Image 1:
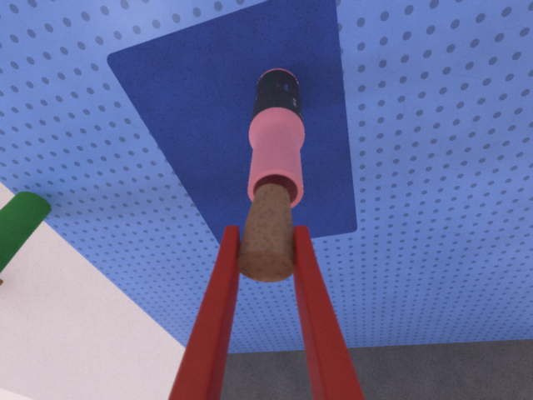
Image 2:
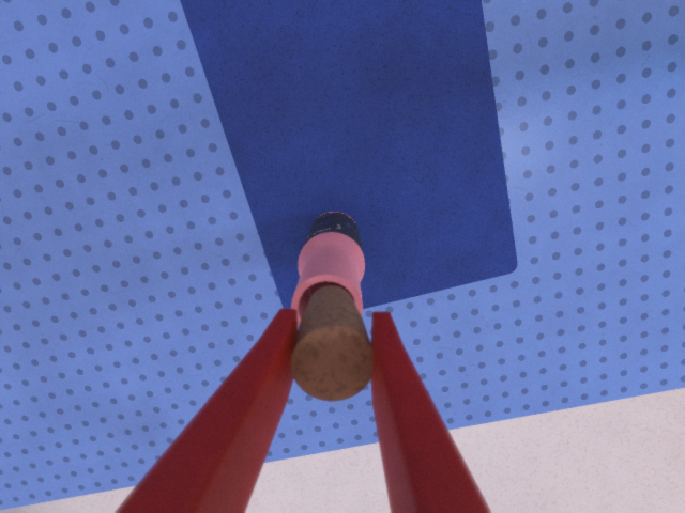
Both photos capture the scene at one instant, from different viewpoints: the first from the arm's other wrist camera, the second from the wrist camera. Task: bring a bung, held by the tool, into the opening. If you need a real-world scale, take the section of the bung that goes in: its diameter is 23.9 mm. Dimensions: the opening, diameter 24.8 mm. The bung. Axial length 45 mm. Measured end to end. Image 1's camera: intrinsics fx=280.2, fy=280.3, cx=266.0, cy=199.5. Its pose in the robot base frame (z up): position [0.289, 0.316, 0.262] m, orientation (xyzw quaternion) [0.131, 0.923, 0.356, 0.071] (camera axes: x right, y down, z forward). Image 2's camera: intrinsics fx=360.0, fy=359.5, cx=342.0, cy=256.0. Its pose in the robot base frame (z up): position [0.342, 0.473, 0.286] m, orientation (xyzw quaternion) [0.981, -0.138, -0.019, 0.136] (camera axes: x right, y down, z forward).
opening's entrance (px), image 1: (275, 192)
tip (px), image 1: (272, 196)
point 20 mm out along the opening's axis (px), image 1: (274, 218)
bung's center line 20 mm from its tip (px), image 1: (269, 224)
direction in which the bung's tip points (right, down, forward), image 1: [0.08, -0.69, 0.72]
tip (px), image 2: (331, 306)
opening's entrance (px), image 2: (327, 308)
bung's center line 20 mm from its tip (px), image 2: (331, 327)
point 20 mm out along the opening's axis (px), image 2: (324, 330)
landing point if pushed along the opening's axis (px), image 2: (331, 304)
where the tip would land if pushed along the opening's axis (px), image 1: (272, 194)

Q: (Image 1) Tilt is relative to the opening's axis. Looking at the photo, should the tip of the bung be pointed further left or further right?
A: It should be pointed further left.

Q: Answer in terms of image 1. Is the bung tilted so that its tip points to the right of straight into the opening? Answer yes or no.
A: yes

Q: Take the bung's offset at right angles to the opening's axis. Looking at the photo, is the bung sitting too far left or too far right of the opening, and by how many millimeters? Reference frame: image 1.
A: Too far left, 1.7 mm

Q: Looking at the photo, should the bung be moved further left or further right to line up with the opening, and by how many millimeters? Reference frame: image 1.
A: Further right, 1.7 mm

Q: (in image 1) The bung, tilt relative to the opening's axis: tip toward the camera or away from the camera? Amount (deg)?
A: 1.4 degrees toward

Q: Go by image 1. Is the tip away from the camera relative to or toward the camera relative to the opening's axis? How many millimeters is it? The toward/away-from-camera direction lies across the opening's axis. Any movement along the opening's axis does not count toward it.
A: 1.7 mm away

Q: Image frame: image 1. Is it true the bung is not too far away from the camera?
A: No
